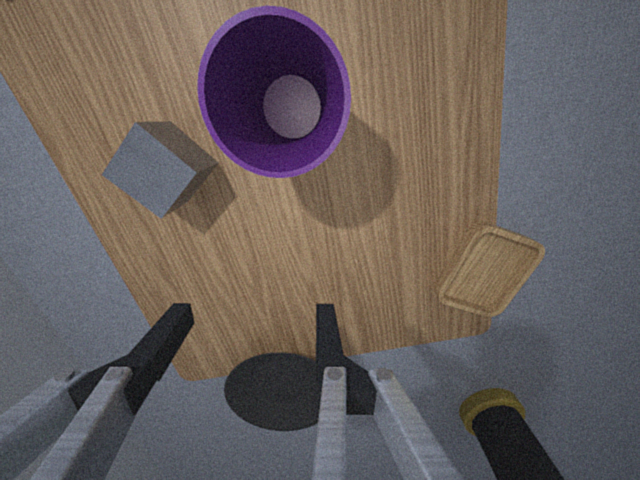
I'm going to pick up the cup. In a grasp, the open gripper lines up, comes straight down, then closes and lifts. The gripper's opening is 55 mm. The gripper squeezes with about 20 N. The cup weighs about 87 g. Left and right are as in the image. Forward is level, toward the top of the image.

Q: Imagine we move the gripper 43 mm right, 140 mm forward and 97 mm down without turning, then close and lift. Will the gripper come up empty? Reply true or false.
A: true

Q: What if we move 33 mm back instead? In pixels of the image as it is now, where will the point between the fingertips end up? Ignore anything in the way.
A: (261, 366)

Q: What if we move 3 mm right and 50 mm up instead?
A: (228, 427)

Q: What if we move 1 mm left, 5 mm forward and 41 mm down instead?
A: (267, 259)

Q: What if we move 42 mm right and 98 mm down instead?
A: (336, 231)
